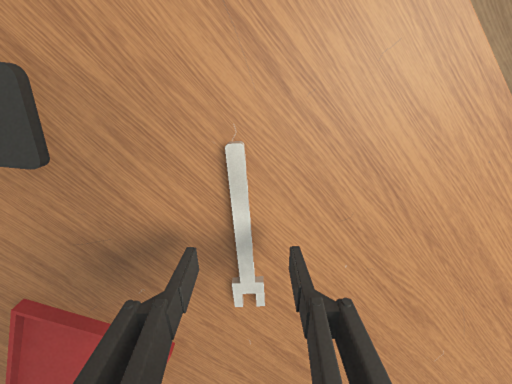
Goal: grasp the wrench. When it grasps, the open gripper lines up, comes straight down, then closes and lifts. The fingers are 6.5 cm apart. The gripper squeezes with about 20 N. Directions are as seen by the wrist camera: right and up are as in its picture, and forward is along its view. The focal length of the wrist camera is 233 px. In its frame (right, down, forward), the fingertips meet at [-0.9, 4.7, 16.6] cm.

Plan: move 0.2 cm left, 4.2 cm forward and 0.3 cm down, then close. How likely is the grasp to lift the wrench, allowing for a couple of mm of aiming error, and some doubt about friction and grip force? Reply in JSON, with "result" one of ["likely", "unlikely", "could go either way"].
{"result": "could go either way"}

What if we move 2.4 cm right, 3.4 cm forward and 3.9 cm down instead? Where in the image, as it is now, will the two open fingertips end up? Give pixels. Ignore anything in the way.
[236, 292] and [311, 291]

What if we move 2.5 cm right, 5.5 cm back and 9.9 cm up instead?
[222, 83] and [358, 81]

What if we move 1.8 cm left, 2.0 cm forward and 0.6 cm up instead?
[182, 244] and [263, 243]

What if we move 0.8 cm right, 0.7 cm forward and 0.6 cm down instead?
[211, 263] and [298, 262]

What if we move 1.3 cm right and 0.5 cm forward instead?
[216, 256] and [305, 255]

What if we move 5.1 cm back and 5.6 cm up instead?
[172, 175] and [303, 173]

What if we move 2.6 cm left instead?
[161, 258] and [252, 257]
